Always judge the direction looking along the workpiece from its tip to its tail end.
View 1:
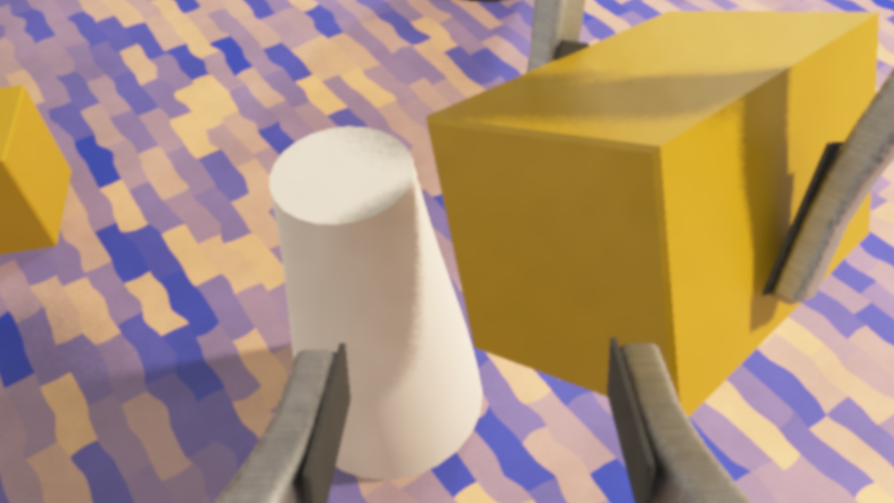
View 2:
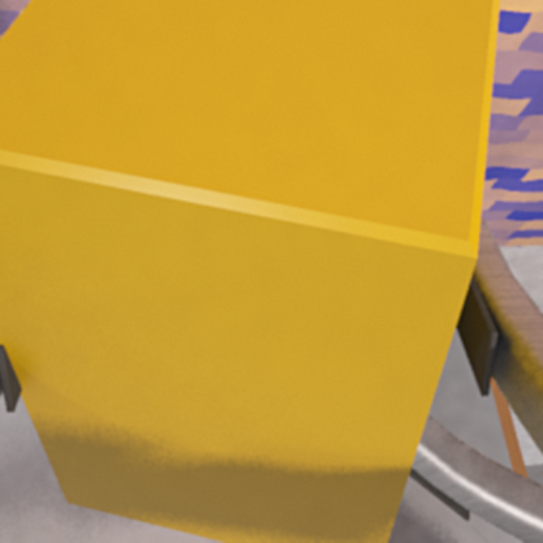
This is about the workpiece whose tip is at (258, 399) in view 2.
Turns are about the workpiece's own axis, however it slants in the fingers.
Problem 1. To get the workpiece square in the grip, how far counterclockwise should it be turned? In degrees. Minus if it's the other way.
-16

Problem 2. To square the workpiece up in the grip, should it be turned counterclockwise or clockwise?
Clockwise

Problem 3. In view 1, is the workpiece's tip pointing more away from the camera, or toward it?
Toward

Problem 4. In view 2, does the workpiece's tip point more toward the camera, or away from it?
Away
